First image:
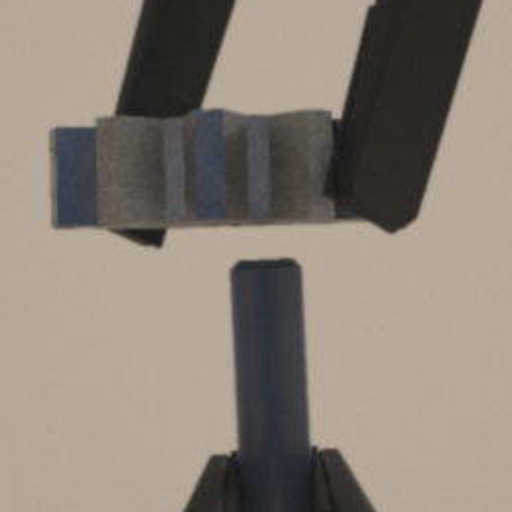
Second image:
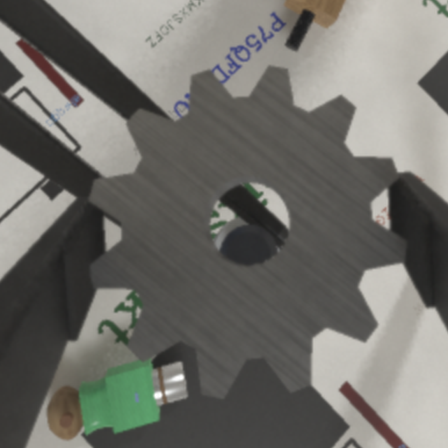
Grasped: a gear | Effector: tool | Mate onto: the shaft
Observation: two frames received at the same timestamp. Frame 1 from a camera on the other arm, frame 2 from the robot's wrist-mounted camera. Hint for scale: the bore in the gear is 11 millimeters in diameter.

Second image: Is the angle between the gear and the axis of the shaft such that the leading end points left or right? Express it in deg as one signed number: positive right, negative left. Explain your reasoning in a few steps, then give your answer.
Leading end at [249, 223]
10 mm back along its center line: [247, 220]
If it were straight, that would be at [249, 220]
The difference has a component of 2.2 px left
At about 7.91 px/mm, that's 2.2 / 7.91 = 0.3 mm
Its back end leans asin(0.3 / 10) = 2° that way, so its leading end points right
Answer: 2

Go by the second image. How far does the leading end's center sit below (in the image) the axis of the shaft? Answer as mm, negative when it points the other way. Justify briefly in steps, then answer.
Leading end at [249, 223], shaft at [248, 255]
Gap along the axis ≈ 4.2 mm
Pushed straight on, it lands at [249, 224]
Its miss has a component of 31.1 px up in the image
Scale that way ≈ 7.34 px/mm
Offset = 31.1 / 7.34 = 4.2 mm
Answer: -4.2

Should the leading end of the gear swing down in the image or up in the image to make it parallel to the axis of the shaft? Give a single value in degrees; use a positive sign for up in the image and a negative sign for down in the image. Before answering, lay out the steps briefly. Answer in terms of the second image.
Leading end at [249, 223]
10 mm back along its center line: [247, 220]
If it were straight, that would be at [249, 220]
The difference has a component of 0.3 px down in the image
At about 8.23 px/mm, that's 0.3 / 8.23 = 0.0 mm
Its back end leans asin(0.0 / 10) = 0° that way
Answer: 0

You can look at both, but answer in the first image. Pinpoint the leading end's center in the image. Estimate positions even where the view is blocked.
[233, 224]

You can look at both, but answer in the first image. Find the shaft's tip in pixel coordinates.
[265, 259]

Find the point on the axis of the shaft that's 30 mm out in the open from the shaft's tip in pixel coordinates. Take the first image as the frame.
[253, 4]

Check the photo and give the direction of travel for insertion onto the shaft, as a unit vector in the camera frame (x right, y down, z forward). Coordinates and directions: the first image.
[0.05, 1.00, -0.04]

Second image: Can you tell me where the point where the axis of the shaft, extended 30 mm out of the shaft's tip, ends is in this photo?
[248, 256]

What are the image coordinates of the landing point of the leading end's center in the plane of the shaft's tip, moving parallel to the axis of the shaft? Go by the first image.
[235, 260]

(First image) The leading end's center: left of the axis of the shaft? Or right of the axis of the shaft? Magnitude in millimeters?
3.5 mm left

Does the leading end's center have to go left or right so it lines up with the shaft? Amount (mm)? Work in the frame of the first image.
3.5 mm right
